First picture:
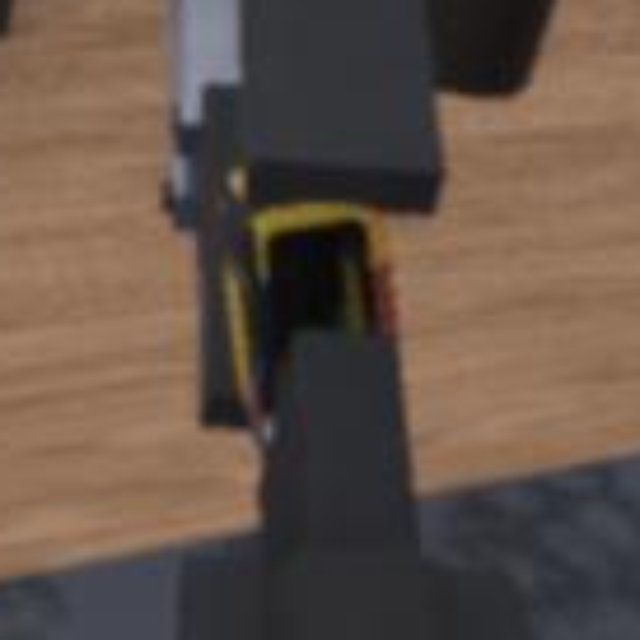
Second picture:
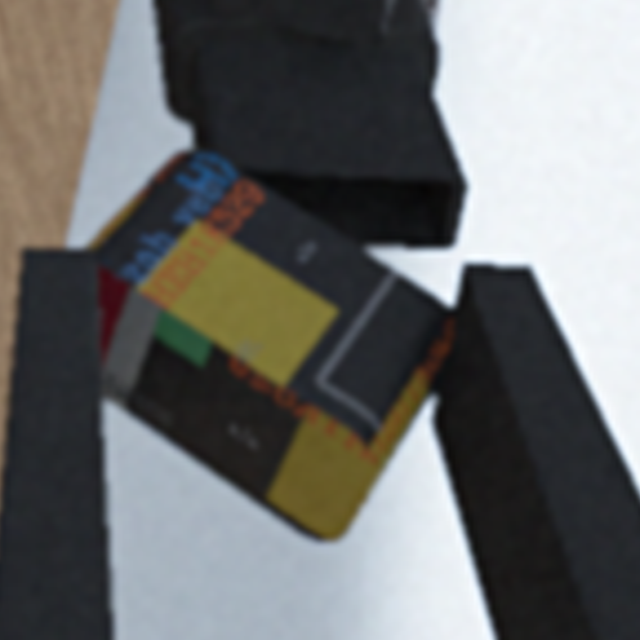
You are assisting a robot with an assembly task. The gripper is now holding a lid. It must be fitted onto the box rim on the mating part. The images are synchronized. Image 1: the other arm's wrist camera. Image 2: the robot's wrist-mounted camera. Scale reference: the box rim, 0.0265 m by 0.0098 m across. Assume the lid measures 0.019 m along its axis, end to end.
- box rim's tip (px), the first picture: (324, 418)
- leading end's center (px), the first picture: (328, 352)
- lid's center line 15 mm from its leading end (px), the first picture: (301, 309)
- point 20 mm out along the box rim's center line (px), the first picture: (313, 258)
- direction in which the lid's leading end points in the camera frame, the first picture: [0.12, 0.20, -0.97]
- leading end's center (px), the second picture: (299, 272)
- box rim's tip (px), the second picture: (337, 209)
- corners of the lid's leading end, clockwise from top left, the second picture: (179, 132), (476, 315), (422, 416), (143, 235)
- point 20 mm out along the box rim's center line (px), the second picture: (372, 345)
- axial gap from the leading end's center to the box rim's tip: 13 mm
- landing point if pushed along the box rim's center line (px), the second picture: (281, 191)
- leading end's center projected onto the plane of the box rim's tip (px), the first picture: (335, 455)
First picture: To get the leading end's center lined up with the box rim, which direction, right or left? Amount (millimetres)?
left, 1 mm
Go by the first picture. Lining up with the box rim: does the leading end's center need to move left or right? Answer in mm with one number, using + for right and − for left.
-1
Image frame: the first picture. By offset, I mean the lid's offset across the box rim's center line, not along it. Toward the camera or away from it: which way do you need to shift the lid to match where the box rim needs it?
Toward
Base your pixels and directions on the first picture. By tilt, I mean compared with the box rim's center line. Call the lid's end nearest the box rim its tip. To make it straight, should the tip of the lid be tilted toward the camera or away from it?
The tip should be tilted 33° away from the camera.
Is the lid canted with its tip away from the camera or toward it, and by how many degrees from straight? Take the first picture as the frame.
Tip toward the camera, 33°
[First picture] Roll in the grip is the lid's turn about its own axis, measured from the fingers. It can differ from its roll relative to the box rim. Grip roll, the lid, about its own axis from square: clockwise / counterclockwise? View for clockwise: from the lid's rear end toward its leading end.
clockwise
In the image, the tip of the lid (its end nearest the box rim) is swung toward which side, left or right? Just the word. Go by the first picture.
right
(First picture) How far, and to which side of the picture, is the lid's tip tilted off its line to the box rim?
10° to the right
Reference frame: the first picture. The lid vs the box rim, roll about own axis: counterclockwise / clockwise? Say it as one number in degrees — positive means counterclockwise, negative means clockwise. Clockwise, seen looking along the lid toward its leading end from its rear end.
-11
